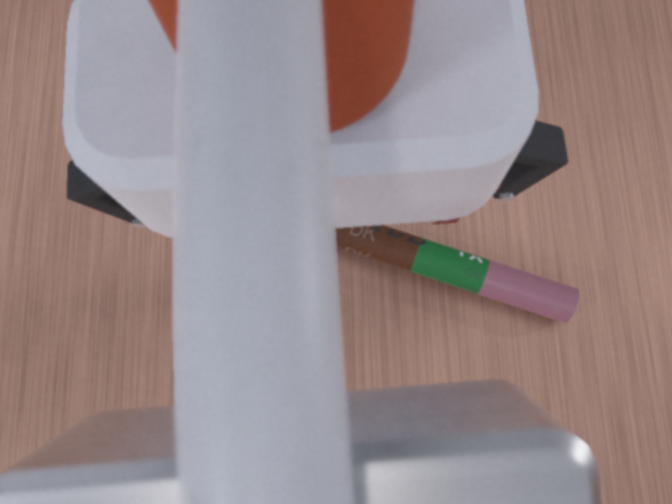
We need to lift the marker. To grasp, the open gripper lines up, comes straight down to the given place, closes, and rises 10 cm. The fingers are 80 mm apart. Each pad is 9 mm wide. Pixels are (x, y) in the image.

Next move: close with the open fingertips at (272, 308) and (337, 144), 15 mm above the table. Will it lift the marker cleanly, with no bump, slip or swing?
No
